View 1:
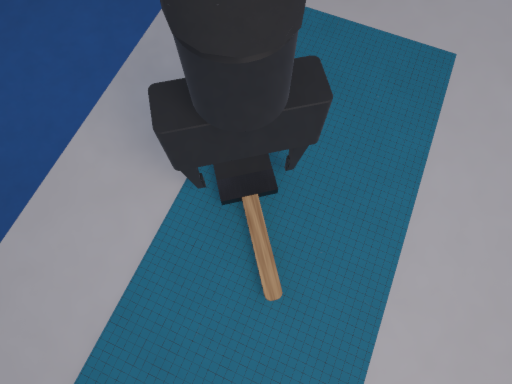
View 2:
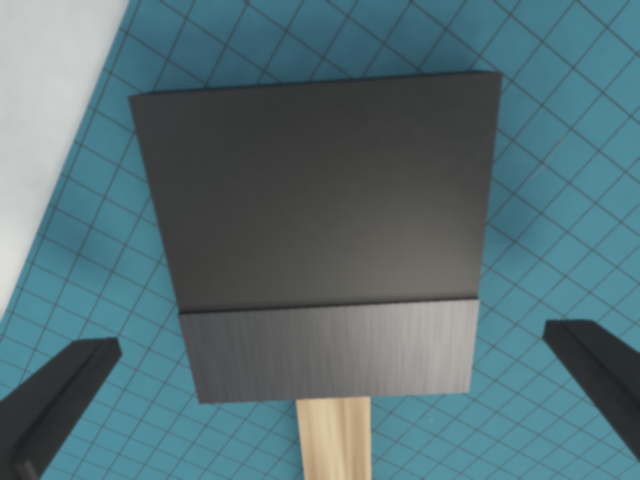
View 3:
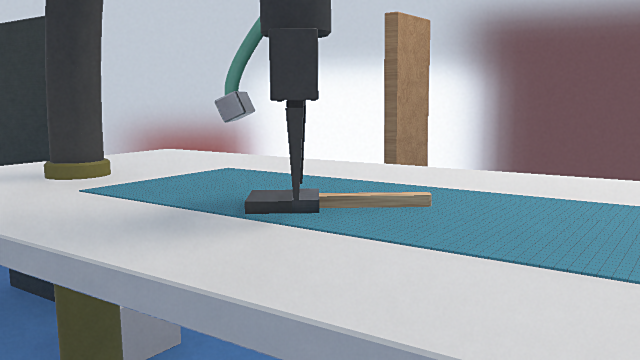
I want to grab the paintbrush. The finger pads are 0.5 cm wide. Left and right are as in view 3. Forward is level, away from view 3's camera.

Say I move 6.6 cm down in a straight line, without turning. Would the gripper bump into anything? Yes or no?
Yes
